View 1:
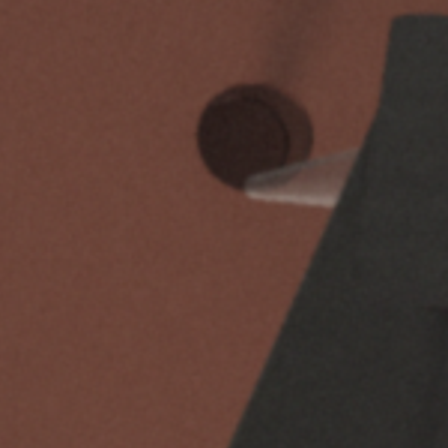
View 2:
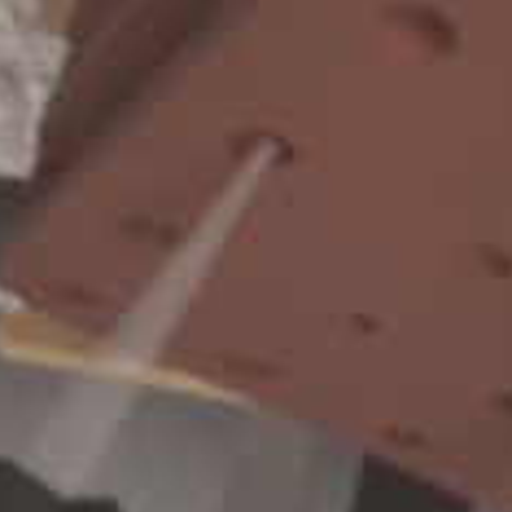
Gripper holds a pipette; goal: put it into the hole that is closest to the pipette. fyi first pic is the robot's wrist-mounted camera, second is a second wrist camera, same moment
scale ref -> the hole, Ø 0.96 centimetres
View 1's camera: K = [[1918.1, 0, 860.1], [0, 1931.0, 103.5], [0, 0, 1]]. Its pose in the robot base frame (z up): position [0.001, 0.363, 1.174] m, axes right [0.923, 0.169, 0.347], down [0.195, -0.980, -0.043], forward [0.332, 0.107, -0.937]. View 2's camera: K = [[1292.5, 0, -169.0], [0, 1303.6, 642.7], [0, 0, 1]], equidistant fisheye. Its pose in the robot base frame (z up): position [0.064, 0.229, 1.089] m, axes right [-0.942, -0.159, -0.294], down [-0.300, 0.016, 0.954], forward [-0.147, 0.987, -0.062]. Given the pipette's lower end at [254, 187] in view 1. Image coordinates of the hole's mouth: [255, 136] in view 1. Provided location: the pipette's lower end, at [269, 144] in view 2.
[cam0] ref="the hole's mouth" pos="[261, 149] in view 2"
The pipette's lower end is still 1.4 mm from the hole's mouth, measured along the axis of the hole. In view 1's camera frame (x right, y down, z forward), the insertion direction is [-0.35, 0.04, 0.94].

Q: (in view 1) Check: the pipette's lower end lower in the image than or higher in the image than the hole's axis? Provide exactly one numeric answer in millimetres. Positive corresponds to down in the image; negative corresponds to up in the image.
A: 4.3
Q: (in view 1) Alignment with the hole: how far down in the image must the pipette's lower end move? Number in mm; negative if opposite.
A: -4.3
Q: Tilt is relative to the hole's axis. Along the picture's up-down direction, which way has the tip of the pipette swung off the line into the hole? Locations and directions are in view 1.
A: Downward
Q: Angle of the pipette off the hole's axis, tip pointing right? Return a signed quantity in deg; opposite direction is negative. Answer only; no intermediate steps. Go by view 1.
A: -18
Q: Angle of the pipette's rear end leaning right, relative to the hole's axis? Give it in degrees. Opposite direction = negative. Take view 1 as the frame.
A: 18
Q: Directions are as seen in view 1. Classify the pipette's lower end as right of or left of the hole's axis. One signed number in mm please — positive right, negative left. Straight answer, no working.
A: -0.1
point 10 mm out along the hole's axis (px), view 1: [261, 132]
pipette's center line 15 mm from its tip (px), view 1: [327, 180]
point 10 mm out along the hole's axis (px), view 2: [246, 215]
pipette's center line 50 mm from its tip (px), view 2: [56, 458]
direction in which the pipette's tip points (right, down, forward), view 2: [0.58, -0.82, 0.02]
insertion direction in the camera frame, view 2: [0.29, -0.95, 0.06]
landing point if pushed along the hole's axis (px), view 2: [271, 135]
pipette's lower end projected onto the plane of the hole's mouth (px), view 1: [254, 187]
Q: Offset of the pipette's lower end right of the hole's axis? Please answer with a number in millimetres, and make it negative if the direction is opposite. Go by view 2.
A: 0.9
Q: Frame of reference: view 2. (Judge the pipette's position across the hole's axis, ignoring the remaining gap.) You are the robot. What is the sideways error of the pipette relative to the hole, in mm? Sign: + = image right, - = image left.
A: +0.9 mm
